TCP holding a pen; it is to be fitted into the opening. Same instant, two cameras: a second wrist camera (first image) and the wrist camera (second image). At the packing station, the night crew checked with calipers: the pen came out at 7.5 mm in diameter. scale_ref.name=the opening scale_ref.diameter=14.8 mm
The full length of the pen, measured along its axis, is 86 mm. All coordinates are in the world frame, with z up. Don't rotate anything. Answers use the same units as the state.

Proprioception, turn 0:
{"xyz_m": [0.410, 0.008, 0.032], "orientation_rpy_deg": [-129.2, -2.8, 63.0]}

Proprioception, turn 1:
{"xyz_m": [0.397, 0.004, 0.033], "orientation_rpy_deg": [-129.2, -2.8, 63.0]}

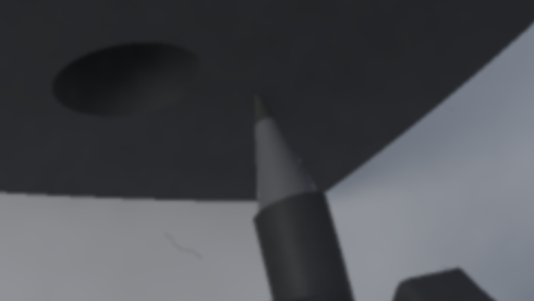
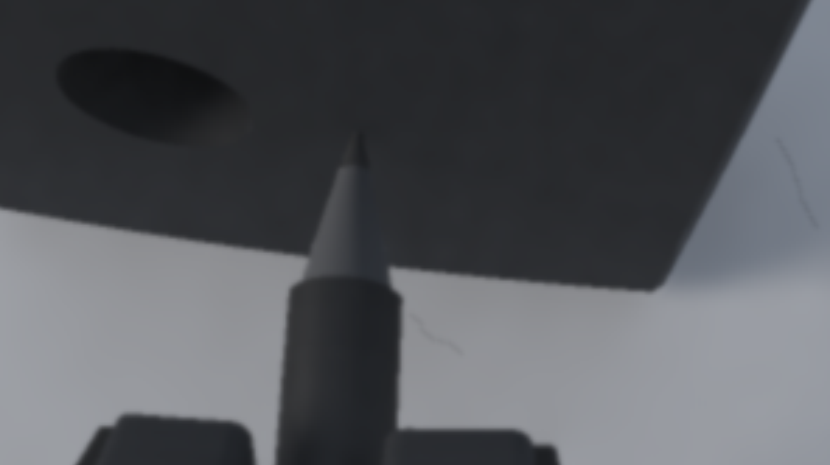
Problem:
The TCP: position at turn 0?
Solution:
[0.410, 0.008, 0.032]
